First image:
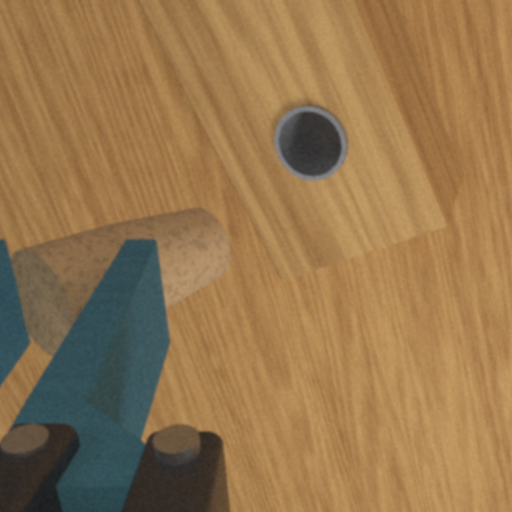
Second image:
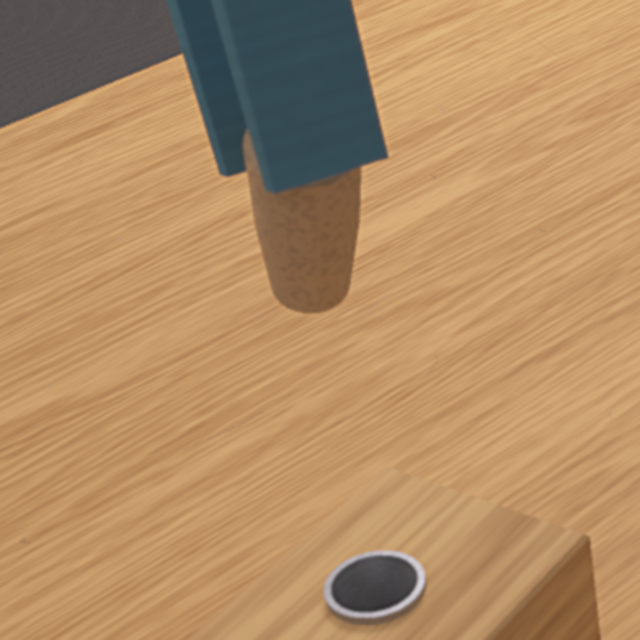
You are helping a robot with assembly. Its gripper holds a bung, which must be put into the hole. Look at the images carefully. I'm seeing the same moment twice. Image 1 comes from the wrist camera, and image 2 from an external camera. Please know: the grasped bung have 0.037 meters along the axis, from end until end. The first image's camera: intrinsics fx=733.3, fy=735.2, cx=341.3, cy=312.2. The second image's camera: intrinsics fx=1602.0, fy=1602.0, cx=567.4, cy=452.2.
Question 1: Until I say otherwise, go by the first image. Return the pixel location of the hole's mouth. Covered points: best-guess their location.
[309, 144]
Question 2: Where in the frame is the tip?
[205, 243]
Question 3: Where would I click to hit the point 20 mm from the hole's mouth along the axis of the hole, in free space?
[288, 164]
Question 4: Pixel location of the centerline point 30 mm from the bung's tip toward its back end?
[77, 291]
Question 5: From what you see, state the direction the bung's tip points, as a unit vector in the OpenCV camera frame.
[0.62, -0.35, 0.70]
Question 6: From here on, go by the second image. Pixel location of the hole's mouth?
[374, 583]
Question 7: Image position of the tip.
[310, 282]
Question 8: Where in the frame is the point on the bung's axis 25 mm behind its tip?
[305, 192]
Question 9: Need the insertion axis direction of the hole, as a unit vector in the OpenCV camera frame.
[0.09, 0.80, 0.59]
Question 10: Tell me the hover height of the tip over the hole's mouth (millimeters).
75 mm
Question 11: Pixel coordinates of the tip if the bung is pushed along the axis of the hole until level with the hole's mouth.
[374, 583]
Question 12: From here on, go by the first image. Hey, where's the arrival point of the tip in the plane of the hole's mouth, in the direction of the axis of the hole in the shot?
[309, 144]
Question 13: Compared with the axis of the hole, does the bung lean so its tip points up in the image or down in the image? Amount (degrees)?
Down, 2°
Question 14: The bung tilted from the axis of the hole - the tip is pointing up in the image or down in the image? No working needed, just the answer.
Down
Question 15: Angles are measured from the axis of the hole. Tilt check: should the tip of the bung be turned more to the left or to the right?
left
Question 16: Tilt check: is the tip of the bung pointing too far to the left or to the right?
right
